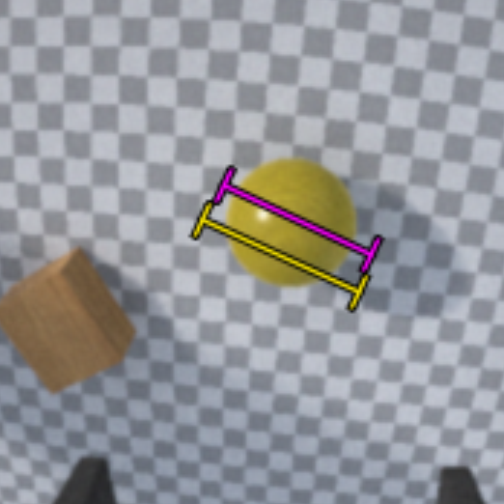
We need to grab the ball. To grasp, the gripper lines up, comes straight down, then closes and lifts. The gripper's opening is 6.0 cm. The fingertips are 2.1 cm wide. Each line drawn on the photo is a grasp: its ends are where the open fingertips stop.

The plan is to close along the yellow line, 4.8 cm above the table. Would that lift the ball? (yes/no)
no
